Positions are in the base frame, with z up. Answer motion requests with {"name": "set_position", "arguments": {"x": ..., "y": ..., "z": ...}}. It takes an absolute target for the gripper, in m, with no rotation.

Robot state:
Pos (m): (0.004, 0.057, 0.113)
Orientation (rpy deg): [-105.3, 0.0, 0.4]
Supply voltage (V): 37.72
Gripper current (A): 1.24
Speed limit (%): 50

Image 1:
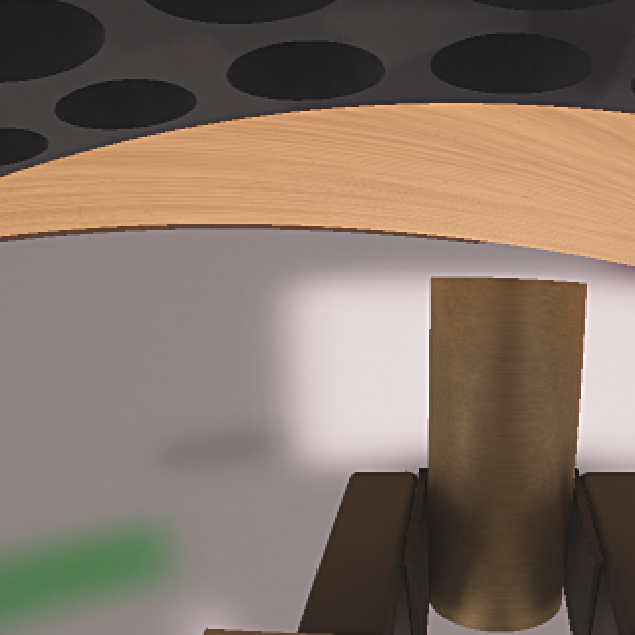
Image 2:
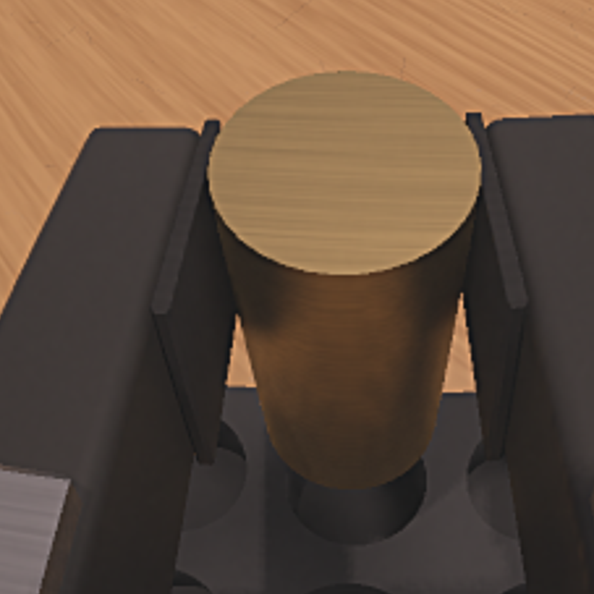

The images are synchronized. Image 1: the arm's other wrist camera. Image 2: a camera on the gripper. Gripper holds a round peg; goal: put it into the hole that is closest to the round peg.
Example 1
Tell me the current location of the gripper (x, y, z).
(0.004, 0.057, 0.113)
